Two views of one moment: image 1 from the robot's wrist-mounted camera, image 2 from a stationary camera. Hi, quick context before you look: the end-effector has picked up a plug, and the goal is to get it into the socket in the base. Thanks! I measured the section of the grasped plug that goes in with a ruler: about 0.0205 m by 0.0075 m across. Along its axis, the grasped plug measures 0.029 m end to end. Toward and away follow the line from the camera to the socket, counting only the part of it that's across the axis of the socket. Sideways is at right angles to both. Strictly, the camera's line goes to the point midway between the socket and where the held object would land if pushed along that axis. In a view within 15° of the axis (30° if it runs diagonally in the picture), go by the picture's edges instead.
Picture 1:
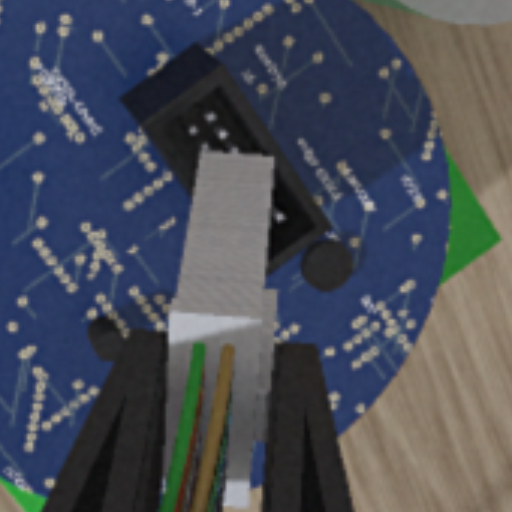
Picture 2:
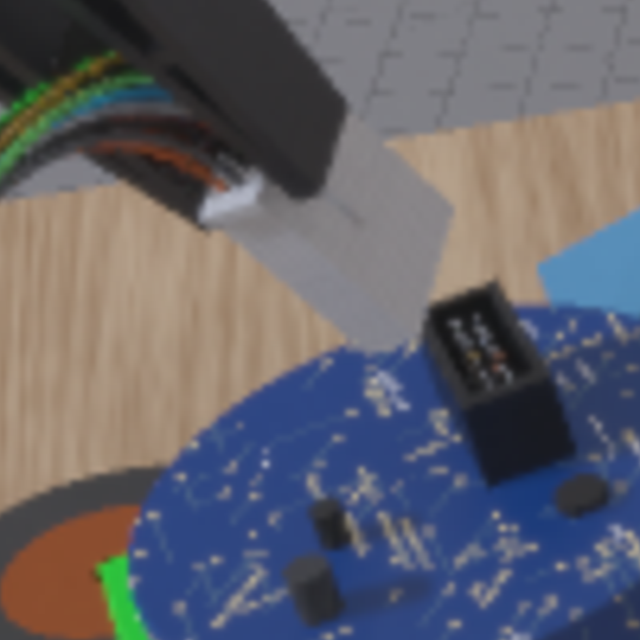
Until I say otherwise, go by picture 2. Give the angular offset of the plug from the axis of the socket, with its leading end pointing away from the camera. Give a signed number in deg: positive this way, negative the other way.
4
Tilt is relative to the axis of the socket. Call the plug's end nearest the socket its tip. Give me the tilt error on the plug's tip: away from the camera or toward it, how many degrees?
Away from the camera, 4°
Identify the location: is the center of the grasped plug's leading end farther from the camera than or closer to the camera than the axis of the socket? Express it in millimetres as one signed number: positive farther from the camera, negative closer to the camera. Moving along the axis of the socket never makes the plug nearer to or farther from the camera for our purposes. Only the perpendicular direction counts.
-0.5
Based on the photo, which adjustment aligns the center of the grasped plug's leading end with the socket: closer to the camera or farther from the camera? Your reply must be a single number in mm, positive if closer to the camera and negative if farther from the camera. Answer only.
-0.5
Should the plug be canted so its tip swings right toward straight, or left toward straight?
Left
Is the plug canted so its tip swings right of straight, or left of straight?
Right
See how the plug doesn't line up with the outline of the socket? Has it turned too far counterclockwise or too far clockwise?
clockwise
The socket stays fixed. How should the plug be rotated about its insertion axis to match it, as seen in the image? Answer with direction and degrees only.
counterclockwise 35 degrees
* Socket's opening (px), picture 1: (241, 178)
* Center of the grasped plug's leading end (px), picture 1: (232, 235)
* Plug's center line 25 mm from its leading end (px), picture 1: (214, 383)
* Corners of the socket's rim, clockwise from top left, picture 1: (161, 127), (220, 84), (316, 226), (260, 267)
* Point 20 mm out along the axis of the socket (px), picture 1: (296, 233)
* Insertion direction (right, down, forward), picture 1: [-0.23, -0.30, 0.93]
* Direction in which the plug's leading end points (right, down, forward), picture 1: [0.11, -0.53, 0.84]
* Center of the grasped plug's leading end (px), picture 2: (413, 281)
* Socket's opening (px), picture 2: (479, 340)
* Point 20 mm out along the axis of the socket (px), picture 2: (435, 208)
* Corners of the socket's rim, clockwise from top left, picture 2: (424, 311), (487, 287), (535, 371), (470, 395)
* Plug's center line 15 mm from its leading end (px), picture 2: (332, 209)
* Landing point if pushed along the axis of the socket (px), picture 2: (438, 355)
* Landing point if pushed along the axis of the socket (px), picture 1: (205, 204)
